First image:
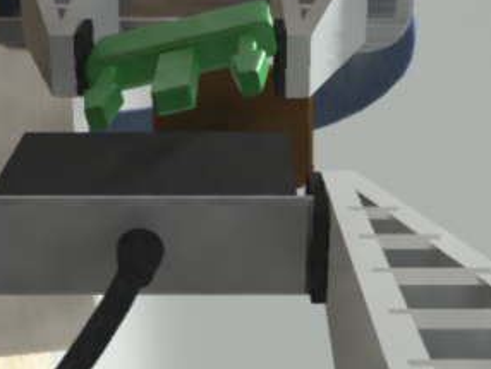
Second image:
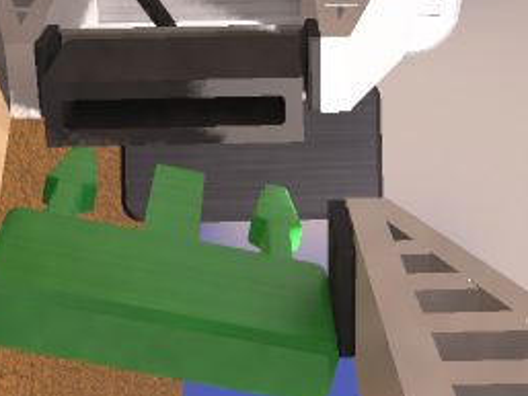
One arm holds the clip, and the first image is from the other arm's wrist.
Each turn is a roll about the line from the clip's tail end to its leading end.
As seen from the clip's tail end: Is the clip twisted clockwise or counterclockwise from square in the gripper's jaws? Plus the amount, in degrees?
clockwise, 13°
